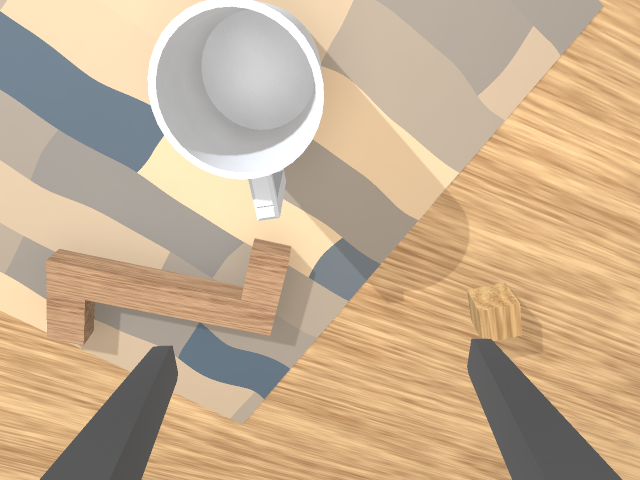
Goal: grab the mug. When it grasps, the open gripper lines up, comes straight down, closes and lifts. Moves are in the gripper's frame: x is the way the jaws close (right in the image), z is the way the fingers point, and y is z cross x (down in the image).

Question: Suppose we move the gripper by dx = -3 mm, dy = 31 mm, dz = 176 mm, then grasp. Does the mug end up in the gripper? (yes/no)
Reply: no
